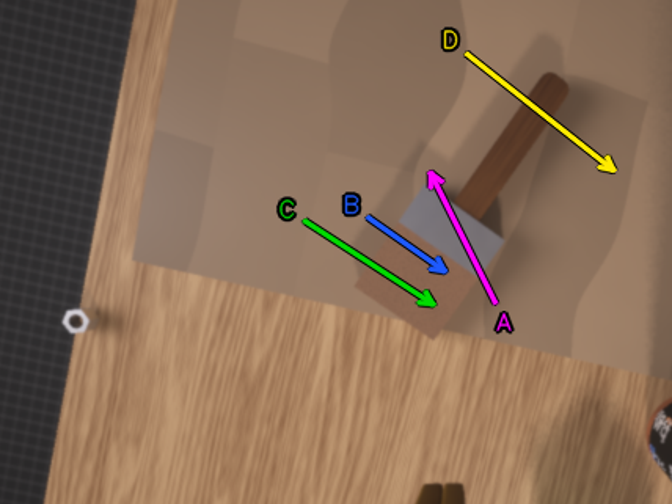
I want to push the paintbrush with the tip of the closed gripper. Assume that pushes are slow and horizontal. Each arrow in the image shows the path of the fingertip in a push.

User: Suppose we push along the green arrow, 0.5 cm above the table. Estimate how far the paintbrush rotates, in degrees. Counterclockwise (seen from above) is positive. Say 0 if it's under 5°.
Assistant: 27
